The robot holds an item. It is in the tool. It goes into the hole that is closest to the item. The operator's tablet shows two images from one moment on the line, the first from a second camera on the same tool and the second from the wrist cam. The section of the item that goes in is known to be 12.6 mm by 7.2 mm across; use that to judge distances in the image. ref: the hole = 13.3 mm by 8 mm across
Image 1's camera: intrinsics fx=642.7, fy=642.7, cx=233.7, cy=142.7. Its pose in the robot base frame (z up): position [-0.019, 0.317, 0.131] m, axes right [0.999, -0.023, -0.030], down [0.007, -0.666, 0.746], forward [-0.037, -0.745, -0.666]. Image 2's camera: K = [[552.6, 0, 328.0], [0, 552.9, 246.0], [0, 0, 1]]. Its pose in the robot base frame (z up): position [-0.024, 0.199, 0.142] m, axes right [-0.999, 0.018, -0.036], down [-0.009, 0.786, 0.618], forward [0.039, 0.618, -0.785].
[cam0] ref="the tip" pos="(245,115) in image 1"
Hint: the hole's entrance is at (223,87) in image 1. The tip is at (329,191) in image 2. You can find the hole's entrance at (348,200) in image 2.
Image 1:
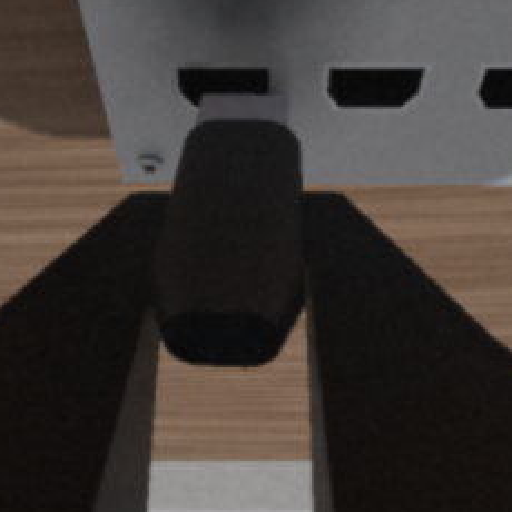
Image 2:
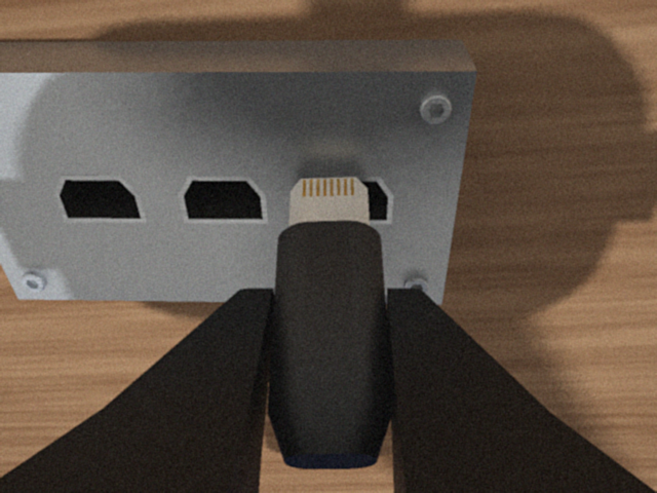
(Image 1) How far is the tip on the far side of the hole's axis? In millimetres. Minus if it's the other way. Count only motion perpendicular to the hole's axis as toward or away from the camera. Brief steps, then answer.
Image 1: tip at (245,115), hole at (223,87)
Image 2: tip at (329,191), hole at (348,200)
Let g be the gap along the axis, d the offset away from image 1's camera, and s the offset to the right in image 1
s ≈ 3.4 mm
In image 1 it looks 3.9 mm out along the axis: 0.69 g + 0.73 d - 0.02 s = 3.9
In image 2 it looks -1.5 mm out along the axis: 0.55 g - 0.83 d - 0.04 s = -1.5
Solving: g = 2.4 mm, d = 3.2 mm
Answer: 3.2

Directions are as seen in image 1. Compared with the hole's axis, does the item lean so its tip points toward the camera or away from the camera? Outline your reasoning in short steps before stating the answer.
If it were straight, the item would be seen about 46° from end-on
It's seen about 29° from end-on
Its tail end leans 46 - 29 = 17° toward the camera, so its tip points away from the camera
Answer: Away

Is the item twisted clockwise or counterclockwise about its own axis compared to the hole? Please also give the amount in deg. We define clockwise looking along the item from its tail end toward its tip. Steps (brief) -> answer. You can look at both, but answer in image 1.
Across its tip, its midline runs from (204,115) to (288,116)
Matched to the hole, that would run from (203,114) to (288,116)
So it's rolled about 1° counterclockwise
Answer: Counterclockwise, 1°

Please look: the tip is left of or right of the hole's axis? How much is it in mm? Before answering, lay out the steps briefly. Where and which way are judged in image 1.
Tip at (245,115), hole at (223,87)
Gap along the axis ≈ 2.4 mm
Pushed straight in, it lands at (246,104)
Its miss has a component of 23.0 px right
Scale that way ≈ 6.7 px/mm
Offset = 23.0 / 6.7 = 3.4 mm
Answer: Right, 3.4 mm

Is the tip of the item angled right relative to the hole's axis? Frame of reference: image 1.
Yes

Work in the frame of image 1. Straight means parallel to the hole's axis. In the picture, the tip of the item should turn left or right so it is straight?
left
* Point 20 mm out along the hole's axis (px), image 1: (217,196)
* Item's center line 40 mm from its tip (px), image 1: (224,318)
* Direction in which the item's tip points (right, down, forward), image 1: [0.07, -0.52, 0.85]
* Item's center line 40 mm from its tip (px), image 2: (330,439)
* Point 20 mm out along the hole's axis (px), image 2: (347,278)
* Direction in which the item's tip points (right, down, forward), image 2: [0.00, -0.82, 0.57]
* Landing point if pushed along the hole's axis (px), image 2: (329,183)

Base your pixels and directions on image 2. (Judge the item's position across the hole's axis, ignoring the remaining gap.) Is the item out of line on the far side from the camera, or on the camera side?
On the camera side, 3.3 mm.

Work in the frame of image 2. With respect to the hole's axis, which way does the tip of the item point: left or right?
Left

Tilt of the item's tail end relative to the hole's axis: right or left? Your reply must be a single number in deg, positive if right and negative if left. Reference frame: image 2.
3
